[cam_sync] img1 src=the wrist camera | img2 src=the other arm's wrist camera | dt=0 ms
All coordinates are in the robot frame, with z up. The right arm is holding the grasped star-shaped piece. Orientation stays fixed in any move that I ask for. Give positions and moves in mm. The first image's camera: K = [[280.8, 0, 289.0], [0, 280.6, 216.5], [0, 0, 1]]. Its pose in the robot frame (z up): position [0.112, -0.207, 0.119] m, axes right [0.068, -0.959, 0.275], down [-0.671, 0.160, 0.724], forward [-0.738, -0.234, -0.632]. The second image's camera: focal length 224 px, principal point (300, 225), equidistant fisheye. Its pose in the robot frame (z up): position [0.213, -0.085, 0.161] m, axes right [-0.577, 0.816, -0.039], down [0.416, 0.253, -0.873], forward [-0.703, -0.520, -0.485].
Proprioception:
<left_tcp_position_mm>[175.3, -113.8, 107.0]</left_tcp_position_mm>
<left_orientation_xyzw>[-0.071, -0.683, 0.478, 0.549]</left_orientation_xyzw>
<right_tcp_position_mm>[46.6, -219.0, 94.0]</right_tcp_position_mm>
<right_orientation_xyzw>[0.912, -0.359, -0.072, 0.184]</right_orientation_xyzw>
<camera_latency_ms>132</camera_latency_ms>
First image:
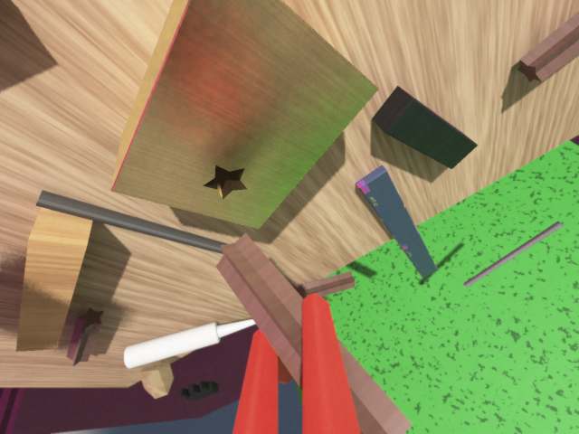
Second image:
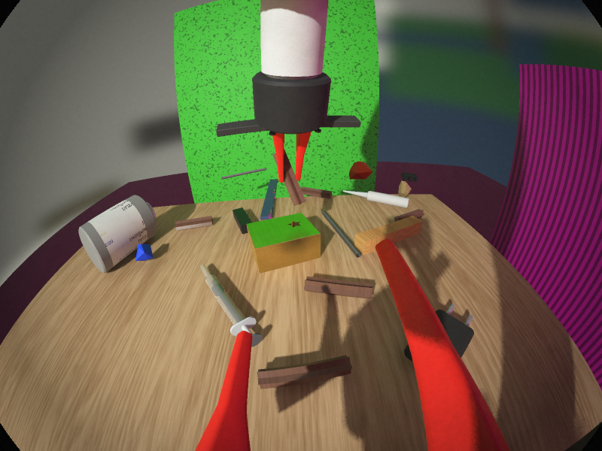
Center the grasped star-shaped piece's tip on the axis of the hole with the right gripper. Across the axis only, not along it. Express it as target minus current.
[9.1, -1.2, 0.0]
